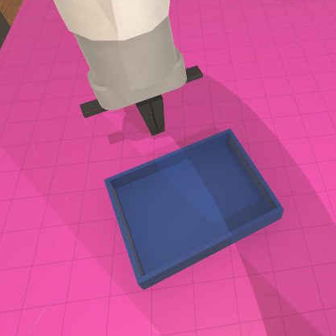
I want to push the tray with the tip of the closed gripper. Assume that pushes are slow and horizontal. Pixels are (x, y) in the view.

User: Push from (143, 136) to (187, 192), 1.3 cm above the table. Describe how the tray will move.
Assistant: It slides along with almost no turn.
